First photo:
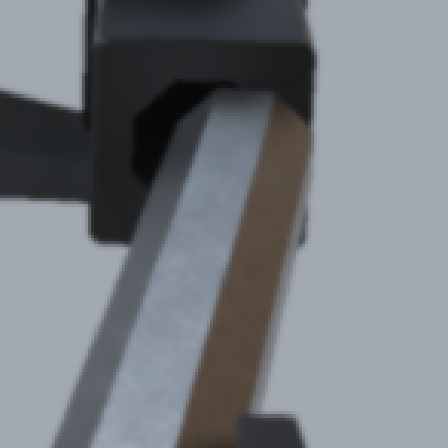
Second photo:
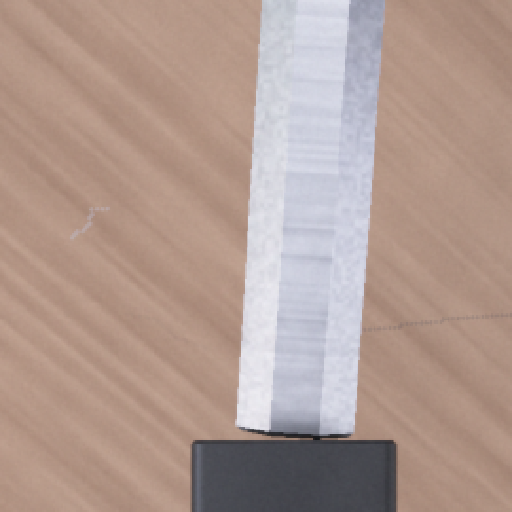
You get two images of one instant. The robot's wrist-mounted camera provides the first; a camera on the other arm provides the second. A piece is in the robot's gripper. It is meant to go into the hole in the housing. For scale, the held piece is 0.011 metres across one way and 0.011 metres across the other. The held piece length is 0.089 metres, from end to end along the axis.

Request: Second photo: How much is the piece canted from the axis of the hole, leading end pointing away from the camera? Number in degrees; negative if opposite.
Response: 8

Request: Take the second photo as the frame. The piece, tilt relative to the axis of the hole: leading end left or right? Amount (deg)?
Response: 4° left

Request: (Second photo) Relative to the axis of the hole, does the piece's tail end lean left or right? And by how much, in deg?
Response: 4° right

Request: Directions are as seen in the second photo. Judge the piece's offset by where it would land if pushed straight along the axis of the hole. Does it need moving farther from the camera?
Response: No.

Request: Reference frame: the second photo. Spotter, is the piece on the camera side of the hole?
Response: No
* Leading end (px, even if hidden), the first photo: (245, 152)
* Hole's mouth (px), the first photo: (201, 146)
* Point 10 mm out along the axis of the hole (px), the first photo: (203, 186)
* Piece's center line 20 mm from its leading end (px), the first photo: (214, 252)
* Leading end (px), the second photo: (294, 431)
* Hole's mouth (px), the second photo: (294, 441)
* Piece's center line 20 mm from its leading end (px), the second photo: (309, 218)
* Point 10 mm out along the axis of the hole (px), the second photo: (294, 333)
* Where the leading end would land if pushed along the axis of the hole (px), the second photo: (294, 442)
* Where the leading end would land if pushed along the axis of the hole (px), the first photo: (245, 148)

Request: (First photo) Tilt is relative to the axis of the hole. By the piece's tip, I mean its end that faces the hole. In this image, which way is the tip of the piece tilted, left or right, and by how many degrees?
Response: Right, 9 degrees
